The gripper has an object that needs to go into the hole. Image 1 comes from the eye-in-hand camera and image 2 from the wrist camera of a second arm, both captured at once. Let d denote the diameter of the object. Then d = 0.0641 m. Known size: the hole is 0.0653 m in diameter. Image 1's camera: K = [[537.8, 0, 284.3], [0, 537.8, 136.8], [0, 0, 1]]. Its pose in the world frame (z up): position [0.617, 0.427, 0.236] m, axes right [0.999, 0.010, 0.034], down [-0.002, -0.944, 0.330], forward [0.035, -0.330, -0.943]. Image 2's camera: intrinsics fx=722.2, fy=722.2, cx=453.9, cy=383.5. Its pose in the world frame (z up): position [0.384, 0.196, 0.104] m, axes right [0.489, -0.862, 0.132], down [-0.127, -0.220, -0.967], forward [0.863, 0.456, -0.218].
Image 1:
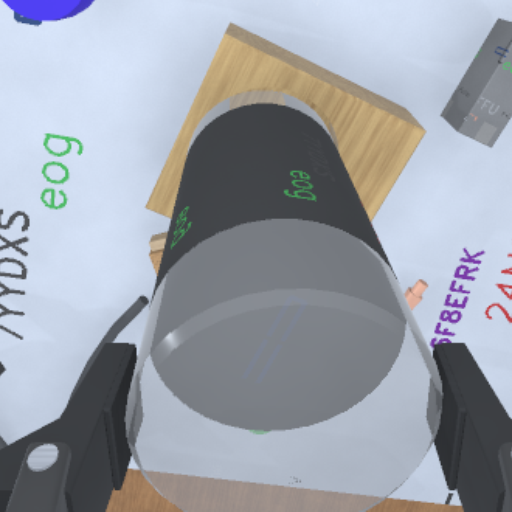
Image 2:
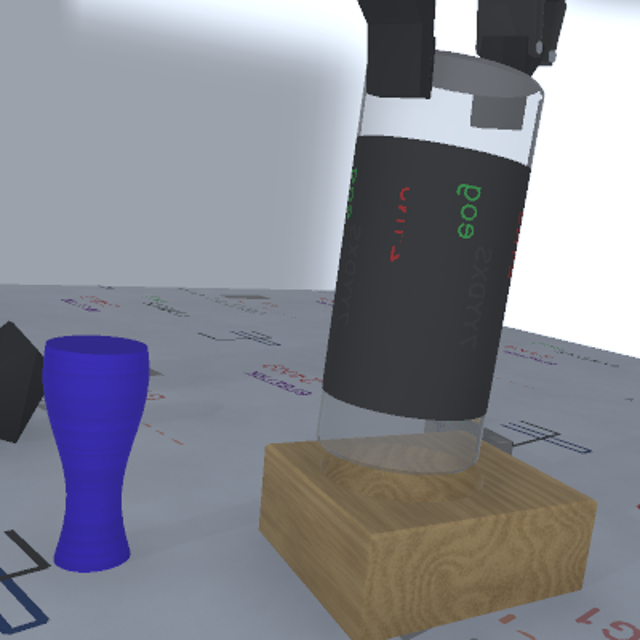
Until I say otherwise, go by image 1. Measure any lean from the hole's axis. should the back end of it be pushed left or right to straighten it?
left
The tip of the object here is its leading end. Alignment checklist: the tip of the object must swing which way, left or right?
right
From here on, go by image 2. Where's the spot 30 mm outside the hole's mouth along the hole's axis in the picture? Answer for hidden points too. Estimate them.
[411, 397]
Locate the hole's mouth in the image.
[402, 470]
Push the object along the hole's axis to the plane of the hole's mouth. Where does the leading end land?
[394, 470]
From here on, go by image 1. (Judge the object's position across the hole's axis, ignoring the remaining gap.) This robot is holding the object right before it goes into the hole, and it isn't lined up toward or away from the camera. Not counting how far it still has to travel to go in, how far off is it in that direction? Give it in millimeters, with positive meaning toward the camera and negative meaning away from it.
+2 mm
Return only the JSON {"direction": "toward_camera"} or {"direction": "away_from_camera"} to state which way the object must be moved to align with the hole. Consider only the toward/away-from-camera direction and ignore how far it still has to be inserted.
{"direction": "away_from_camera"}
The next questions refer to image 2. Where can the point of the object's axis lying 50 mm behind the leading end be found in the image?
[417, 323]
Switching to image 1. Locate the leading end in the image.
[261, 159]
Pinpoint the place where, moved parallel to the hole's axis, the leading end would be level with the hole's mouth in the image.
[261, 151]
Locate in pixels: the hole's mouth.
[267, 156]
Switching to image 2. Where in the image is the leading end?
[396, 448]
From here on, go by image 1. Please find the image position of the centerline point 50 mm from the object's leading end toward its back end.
[266, 213]
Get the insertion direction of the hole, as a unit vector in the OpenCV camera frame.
[-0.03, -0.33, 0.94]
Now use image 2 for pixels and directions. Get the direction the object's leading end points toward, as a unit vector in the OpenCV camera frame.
[-0.17, 0.97, 0.19]
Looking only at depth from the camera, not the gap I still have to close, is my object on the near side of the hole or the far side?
It's on the near side.
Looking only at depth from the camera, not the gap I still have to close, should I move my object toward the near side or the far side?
Toward the far side.
